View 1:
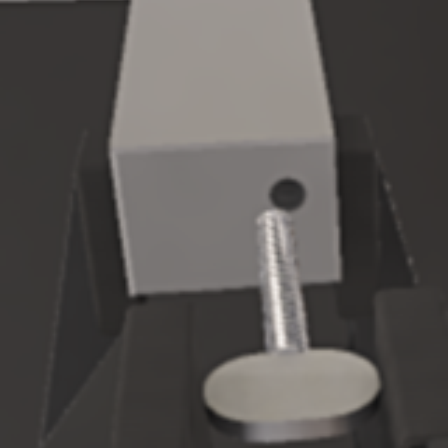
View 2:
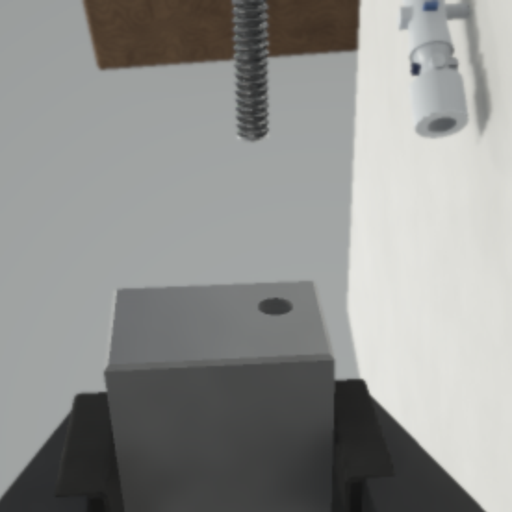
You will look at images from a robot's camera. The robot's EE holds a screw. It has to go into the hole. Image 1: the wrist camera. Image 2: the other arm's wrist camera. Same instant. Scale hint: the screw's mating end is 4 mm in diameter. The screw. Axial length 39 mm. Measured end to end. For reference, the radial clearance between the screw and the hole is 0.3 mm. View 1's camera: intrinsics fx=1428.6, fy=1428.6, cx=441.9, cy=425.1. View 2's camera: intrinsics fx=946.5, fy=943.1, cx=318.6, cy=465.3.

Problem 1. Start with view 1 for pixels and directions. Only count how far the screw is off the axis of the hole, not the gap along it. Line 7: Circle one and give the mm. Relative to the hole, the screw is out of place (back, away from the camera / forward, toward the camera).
Forward, toward the camera, 5.7 mm
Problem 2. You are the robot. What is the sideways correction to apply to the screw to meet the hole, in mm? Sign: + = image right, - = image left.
+1.8 mm
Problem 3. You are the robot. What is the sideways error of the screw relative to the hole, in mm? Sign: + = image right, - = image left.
-1.8 mm
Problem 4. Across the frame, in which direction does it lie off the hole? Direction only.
left
